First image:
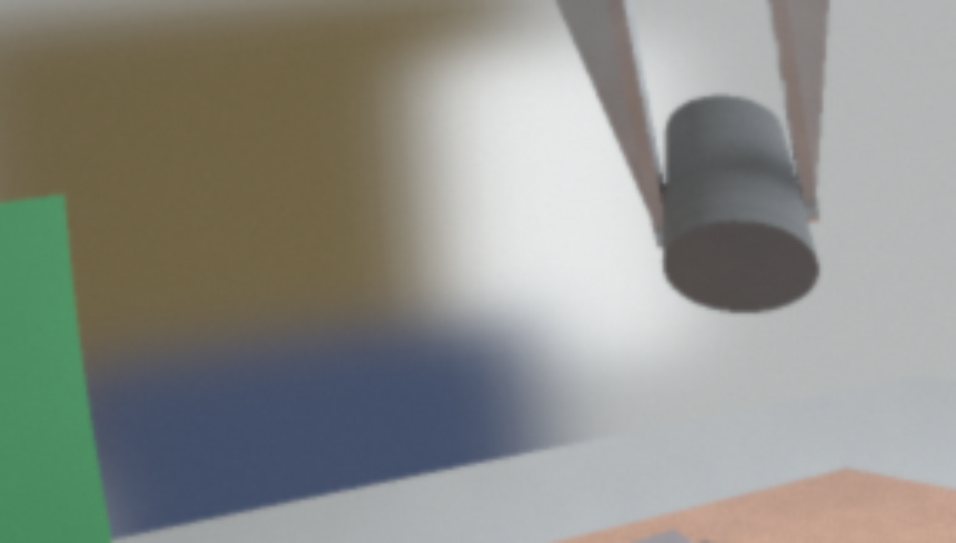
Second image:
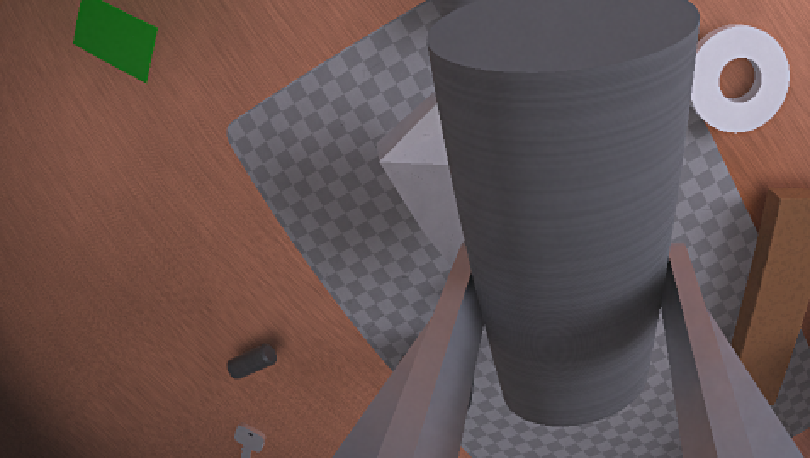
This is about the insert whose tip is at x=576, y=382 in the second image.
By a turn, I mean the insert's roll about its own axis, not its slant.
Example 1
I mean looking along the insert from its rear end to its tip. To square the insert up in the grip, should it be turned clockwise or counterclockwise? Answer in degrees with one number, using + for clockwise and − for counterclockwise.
15
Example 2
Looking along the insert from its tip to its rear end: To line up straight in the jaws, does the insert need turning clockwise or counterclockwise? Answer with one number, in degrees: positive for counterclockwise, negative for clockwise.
15
